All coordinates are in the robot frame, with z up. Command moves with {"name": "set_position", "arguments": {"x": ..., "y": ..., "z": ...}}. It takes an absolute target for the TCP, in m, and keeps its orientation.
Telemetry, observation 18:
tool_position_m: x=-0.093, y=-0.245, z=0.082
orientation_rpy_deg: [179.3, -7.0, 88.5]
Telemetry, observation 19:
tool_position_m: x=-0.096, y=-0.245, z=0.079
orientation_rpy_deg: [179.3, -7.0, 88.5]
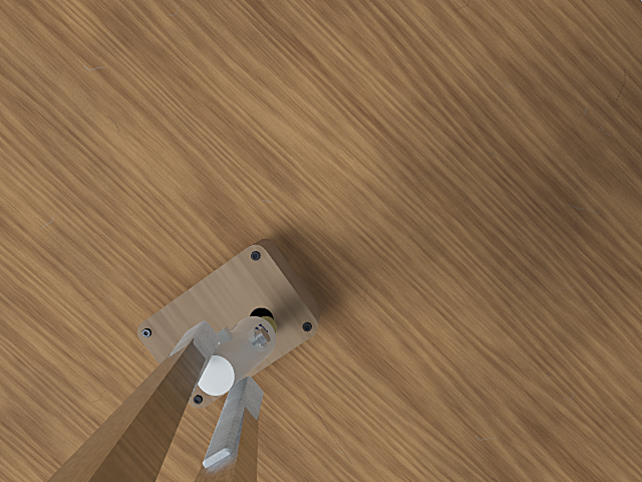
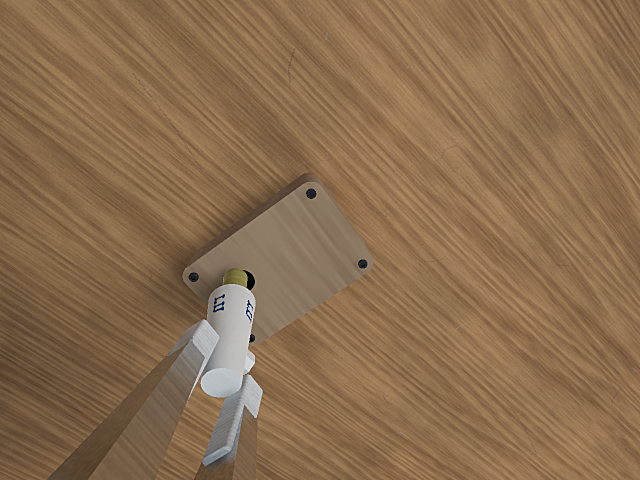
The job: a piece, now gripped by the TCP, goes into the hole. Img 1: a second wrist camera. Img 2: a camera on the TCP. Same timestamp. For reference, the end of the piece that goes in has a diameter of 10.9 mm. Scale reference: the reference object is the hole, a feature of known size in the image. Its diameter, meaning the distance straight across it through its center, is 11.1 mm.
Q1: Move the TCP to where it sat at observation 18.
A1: {"name": "set_position", "arguments": {"x": -0.093, "y": -0.245, "z": 0.082}}
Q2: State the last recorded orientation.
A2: [179.3, -7.0, 88.5]
